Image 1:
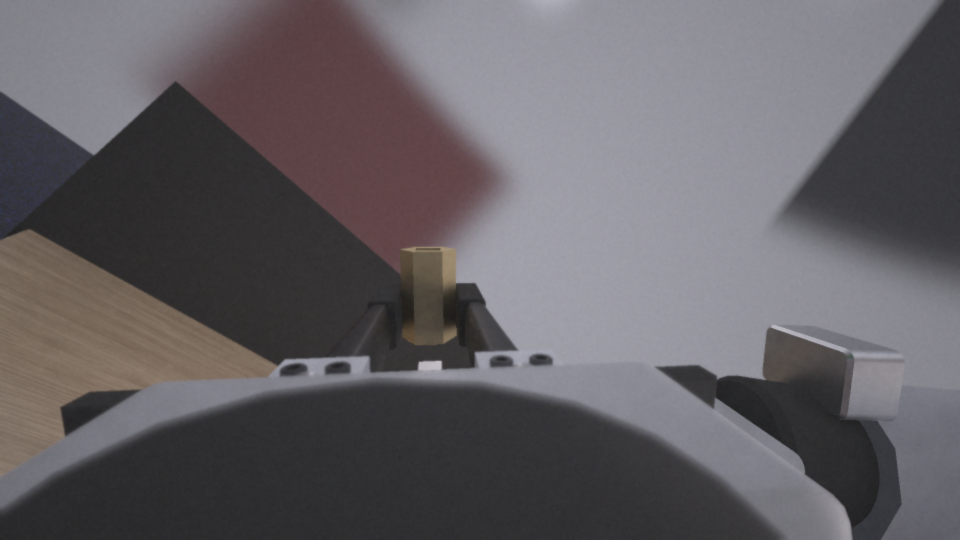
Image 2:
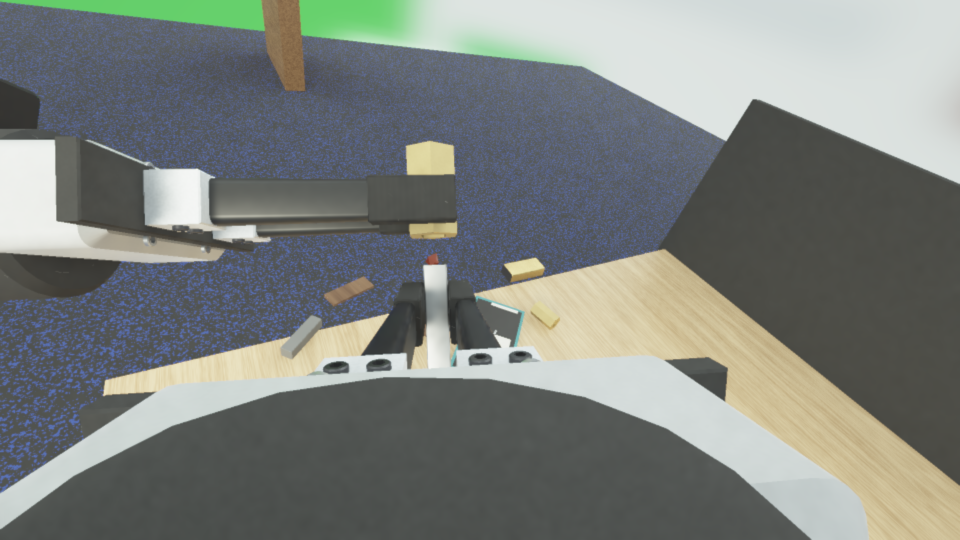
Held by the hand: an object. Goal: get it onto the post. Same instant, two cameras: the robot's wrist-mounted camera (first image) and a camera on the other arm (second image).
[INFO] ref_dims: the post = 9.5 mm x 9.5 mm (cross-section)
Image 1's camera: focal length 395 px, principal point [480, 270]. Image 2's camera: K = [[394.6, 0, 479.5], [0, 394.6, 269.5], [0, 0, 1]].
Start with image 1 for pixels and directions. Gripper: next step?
It's lined up and straight, so slide it straight on.
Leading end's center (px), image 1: [429, 337]
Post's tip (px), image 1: [430, 365]
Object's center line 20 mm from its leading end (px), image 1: [428, 289]
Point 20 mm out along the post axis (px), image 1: [429, 319]
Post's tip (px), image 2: [434, 265]
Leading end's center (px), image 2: [433, 236]
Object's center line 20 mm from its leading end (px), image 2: [431, 188]
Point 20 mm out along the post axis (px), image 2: [432, 218]
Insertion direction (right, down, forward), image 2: [0.05, 1.00, -0.03]
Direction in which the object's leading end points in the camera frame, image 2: [0.05, 1.00, -0.03]
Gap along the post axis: 12.4 mm
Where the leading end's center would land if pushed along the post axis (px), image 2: [434, 265]
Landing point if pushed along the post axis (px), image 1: [430, 365]
